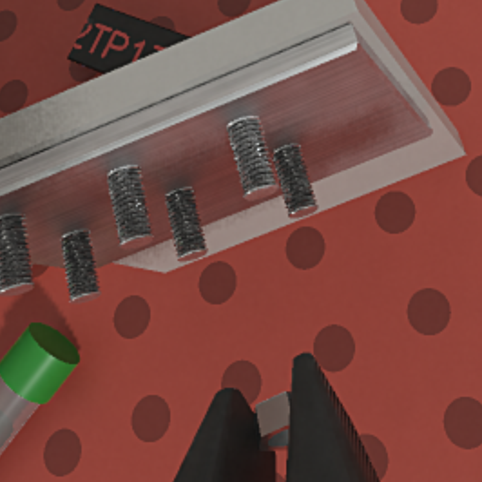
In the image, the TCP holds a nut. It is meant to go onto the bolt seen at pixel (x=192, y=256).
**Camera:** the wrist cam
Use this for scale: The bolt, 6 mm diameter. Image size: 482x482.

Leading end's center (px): (282, 404)
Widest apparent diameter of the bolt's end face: 31 px
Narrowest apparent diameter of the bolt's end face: 7 px
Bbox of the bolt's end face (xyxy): [177, 250, 208, 262]
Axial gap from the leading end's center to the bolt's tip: 30.3 mm
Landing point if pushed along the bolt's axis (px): (238, 225)
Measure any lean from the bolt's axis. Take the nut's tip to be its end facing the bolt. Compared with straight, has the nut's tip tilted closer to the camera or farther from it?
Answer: Farther from the camera.
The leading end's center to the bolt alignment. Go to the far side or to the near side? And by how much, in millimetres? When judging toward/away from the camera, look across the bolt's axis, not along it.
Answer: Far side, 12.4 mm
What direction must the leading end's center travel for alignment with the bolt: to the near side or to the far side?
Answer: Far side
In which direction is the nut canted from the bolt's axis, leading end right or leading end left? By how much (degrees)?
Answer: Right, 3°
